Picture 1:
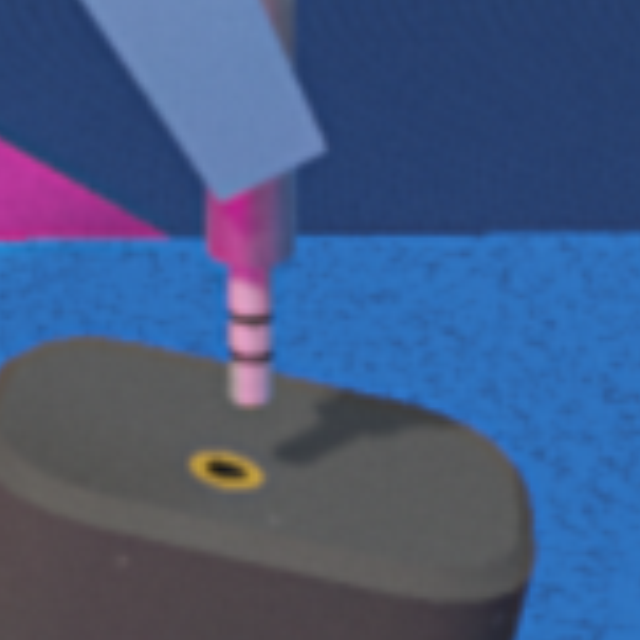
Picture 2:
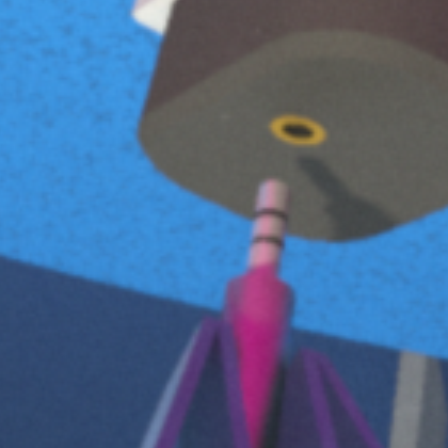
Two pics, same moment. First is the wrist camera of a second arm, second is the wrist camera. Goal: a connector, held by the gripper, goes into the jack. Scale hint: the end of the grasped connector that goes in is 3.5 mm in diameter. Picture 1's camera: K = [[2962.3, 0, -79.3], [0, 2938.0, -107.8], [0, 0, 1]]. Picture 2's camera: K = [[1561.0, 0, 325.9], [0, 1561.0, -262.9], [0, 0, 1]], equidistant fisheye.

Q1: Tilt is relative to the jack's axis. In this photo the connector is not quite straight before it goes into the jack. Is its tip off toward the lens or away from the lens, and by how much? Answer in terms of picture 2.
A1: Away from the lens, 11°
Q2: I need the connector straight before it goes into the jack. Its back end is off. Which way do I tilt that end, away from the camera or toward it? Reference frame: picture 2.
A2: Away from the camera.
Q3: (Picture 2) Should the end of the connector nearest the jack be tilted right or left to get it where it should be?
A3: right
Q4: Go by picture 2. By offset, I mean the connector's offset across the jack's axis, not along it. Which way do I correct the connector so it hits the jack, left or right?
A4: right
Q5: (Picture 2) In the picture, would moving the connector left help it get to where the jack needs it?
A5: No
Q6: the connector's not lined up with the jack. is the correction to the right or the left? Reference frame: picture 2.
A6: to the right
